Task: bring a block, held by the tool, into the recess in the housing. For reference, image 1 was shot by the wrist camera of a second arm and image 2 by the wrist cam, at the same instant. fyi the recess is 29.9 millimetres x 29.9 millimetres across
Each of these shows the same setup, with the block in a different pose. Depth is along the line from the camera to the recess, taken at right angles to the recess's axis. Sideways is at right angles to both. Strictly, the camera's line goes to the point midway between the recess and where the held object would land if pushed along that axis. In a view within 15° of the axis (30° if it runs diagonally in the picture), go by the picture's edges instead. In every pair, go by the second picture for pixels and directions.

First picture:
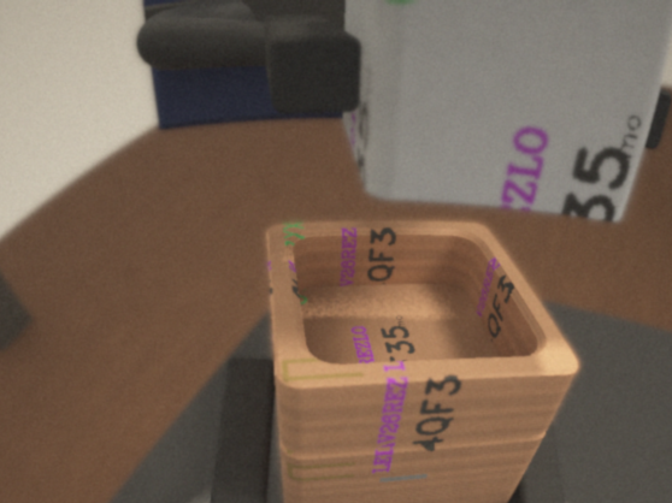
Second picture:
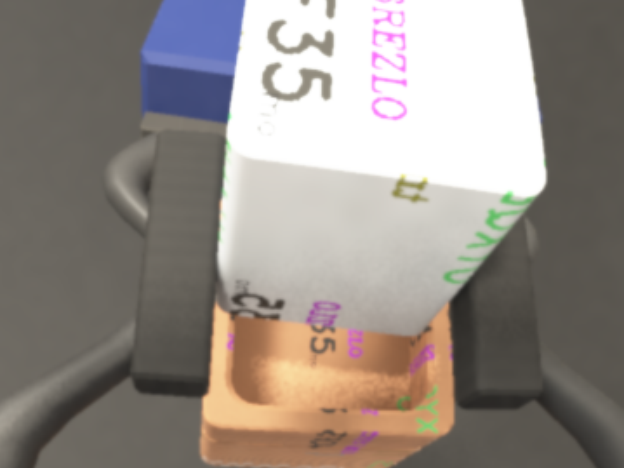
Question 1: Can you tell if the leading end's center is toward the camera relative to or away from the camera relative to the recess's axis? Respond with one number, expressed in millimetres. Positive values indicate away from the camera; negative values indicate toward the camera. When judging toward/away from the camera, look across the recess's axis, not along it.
+1.9
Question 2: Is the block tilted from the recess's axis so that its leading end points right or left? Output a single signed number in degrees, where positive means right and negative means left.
0
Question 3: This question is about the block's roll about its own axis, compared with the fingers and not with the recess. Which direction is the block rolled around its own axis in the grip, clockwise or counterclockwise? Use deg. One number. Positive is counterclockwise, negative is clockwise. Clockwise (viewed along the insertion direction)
-4

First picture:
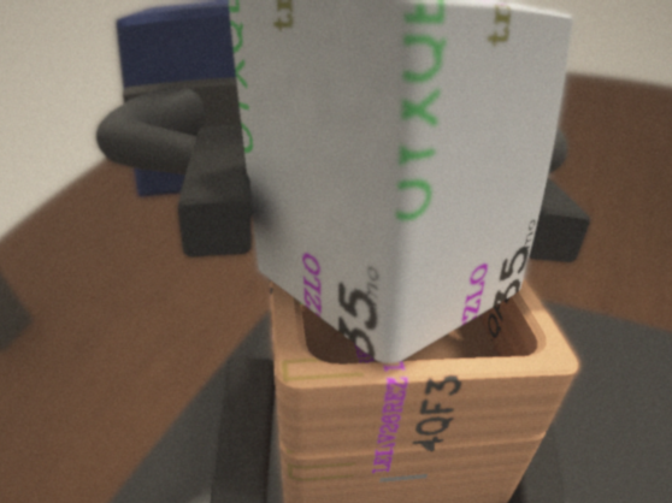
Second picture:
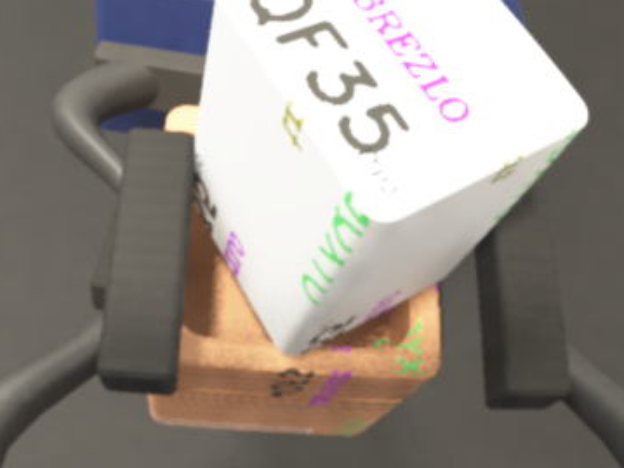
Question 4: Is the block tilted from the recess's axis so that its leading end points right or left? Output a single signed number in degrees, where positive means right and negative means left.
-2
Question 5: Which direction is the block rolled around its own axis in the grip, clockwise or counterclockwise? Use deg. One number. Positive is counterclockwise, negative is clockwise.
+32

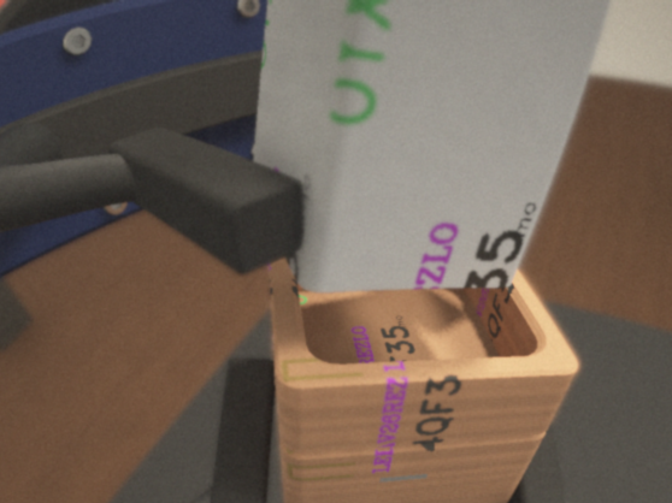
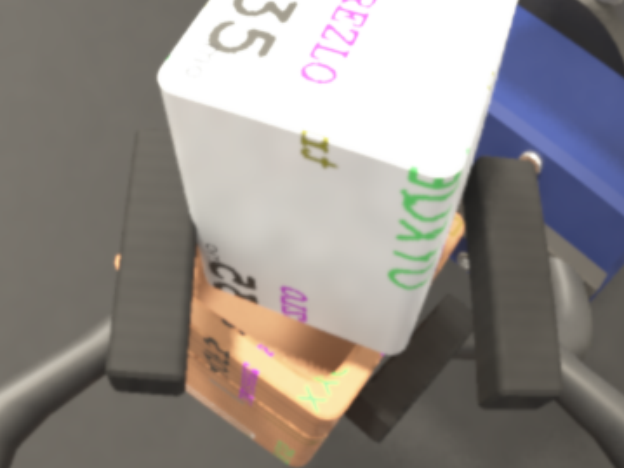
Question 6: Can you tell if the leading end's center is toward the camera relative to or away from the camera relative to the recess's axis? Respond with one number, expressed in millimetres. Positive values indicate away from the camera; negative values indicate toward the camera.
-1.6
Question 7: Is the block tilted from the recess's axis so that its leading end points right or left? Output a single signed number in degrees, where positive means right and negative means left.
+7
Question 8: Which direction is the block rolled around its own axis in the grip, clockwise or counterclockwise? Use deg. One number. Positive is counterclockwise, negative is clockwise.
-23

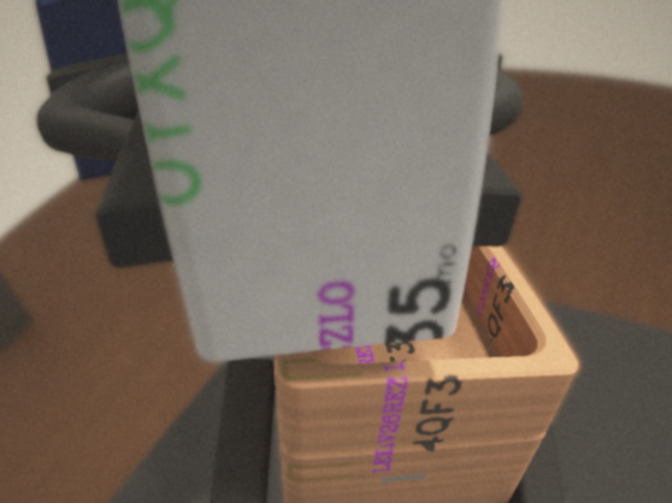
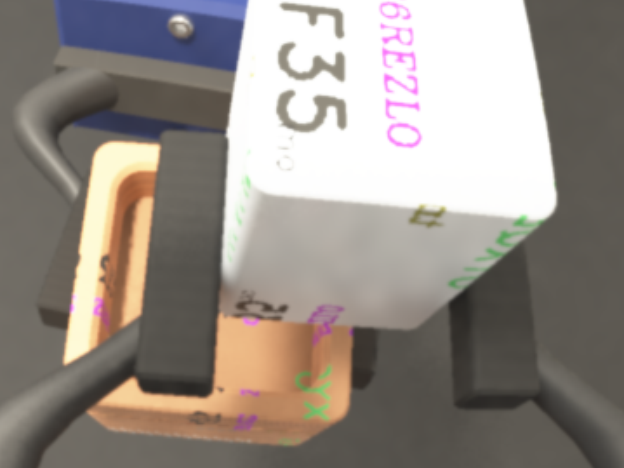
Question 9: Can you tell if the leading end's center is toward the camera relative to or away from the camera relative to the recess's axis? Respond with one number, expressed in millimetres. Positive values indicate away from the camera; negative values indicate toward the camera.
+8.6
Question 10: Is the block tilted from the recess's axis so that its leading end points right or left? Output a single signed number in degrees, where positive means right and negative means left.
-2
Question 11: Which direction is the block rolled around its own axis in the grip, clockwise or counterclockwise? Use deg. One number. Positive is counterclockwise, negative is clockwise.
0
